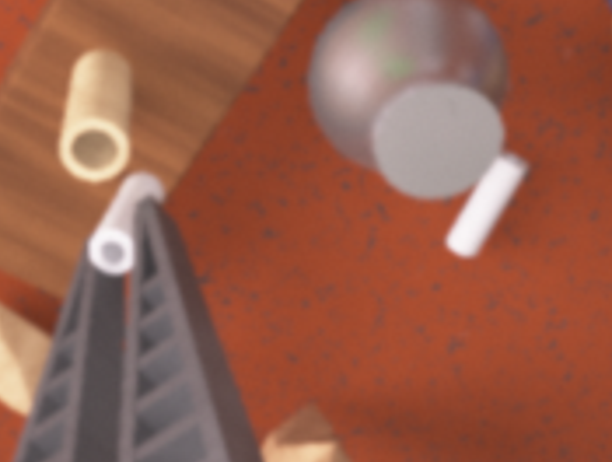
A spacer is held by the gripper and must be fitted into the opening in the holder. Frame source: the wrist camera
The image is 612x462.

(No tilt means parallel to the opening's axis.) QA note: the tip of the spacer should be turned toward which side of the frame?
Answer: Left

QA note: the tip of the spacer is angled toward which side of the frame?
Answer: Right

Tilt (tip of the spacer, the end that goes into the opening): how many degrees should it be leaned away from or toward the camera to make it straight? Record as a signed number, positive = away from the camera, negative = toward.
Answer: -6°

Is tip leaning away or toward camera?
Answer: away

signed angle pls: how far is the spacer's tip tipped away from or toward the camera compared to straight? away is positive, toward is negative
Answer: +6°

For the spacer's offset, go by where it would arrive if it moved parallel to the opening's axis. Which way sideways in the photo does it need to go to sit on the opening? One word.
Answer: left

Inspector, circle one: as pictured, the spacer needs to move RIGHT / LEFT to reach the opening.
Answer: Left

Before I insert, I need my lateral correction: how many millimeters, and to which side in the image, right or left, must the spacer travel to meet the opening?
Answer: 7.9 mm, left

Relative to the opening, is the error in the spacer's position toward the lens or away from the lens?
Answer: Away from the lens

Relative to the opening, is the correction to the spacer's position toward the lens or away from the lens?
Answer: Toward the lens

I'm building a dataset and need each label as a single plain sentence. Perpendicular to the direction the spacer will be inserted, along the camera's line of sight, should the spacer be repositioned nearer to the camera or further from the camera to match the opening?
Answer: It should be repositioned nearer to the camera.
